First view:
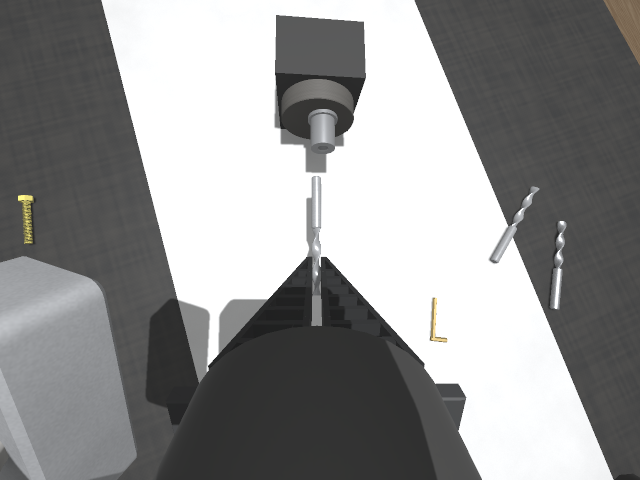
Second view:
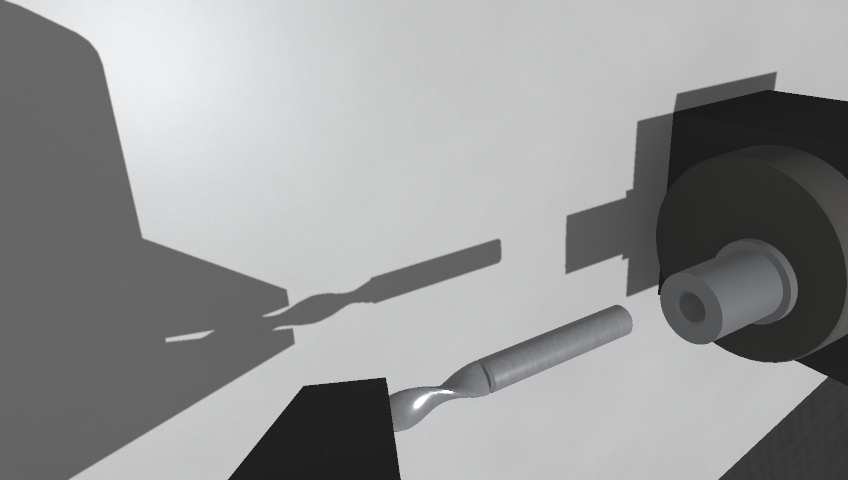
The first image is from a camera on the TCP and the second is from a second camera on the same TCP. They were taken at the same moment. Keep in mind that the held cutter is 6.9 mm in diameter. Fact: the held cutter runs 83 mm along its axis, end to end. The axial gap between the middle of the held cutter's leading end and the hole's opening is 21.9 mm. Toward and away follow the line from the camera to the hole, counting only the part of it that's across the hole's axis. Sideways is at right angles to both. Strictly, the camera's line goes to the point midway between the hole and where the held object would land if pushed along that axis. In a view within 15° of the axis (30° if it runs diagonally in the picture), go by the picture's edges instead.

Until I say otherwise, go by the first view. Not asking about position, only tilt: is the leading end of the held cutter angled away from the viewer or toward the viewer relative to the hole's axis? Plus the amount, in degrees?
0°

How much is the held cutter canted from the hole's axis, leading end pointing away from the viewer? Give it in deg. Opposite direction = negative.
0

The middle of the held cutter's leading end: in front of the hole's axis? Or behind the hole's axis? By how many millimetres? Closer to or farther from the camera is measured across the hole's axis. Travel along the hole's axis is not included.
0 mm

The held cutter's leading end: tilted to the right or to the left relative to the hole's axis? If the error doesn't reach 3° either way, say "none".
none

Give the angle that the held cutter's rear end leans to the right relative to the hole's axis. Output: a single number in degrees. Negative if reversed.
0

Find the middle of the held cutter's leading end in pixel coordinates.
(316, 177)

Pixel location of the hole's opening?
(322, 148)

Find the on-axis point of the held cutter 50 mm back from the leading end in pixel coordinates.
(316, 246)

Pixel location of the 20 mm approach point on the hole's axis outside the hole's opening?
(323, 174)

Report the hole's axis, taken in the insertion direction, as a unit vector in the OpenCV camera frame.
[-0.01, -0.99, 0.15]

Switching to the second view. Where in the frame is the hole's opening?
(689, 308)

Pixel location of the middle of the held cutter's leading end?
(623, 318)

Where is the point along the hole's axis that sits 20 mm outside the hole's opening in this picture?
(628, 335)

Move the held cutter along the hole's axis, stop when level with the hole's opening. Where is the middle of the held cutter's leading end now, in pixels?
(691, 290)

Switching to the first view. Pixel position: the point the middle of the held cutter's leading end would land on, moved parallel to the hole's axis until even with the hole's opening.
(316, 148)
